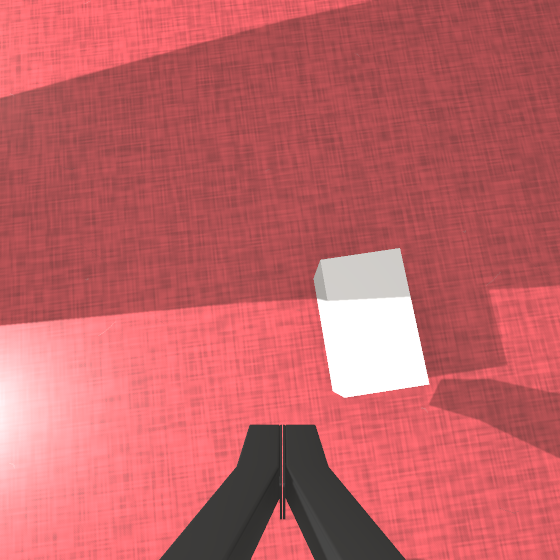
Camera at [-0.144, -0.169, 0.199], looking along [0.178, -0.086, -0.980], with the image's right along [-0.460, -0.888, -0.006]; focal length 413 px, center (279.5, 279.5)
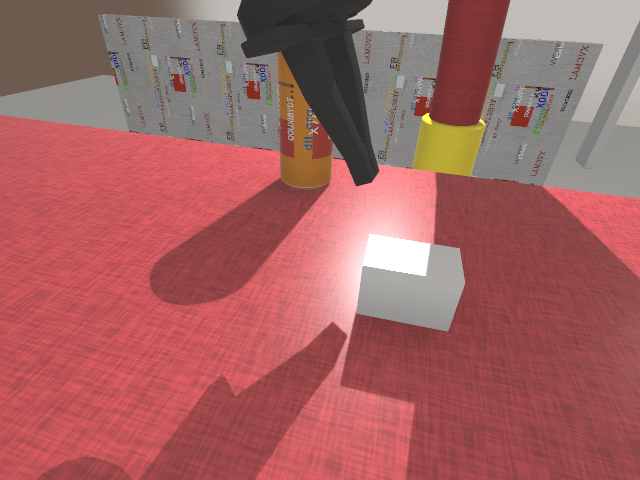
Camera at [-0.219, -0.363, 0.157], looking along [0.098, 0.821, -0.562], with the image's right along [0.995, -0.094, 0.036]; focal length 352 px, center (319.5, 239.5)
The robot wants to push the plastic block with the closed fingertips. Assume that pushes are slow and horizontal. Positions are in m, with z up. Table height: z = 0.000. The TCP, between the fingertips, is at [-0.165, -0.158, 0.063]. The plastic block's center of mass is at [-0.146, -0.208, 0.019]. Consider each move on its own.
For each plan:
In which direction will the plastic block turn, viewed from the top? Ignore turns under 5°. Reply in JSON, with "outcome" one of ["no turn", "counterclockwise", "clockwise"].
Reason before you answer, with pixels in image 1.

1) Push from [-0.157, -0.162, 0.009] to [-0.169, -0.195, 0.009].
Center of mass: [363, 324]
Path: [282, 397] to [361, 385]
Looking along the push, its line passes 0.026 m right of the center of mass.
Pushing on the right turns it counterclockwise.
Answer: {"outcome": "counterclockwise"}

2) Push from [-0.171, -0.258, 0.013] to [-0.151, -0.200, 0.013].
Center of mass: [363, 324]
Path: [488, 323] to [351, 344]
Looking along the push, its line passes 0.007 m left of the center of mass.
Pushing on the left turns it clockwise.
Answer: {"outcome": "clockwise"}

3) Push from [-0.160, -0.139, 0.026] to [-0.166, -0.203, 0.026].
Center of mass: [363, 324]
Path: [233, 434] to [380, 371]
Looking along the push, its line passes 0.020 m right of the center of mass.
Pushing on the right turns it counterclockwise.
Answer: {"outcome": "counterclockwise"}

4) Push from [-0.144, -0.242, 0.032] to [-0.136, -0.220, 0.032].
Center of mass: [363, 324]
Path: [441, 277] to [385, 286]
Looking along the push, its line passes 0.013 m right of the center of mass.
Pushing on the right turns it counterclockwise.
Answer: {"outcome": "counterclockwise"}

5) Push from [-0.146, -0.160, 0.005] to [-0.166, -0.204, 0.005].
Center of mass: [363, 324]
Path: [268, 375] to [374, 369]
Looking along the push, its line passes 0.020 m right of the center of mass.
Pushing on the right turns it counterclockwise.
Answer: {"outcome": "counterclockwise"}
